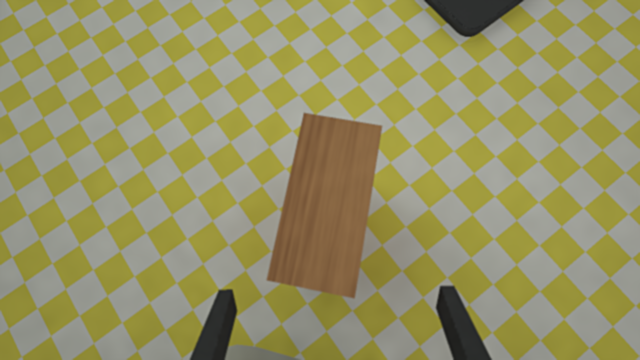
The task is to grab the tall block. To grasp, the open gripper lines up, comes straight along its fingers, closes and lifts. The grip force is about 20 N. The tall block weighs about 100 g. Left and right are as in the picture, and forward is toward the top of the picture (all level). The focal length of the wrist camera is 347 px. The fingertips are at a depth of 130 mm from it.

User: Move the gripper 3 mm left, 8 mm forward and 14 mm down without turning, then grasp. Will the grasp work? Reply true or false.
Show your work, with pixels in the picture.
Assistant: Open fingertips: (239, 277) and (420, 274)
Their height above the table: 62 mm
Way in: clear.
The fingers overlap it by 15 mm from their tips.
Width at the pads: 29 mm
Once gripped, the pads press on it head-on.
Weight: about 100 g
Center of mass: (328, 219)
The pads can hold that.
Answer: true
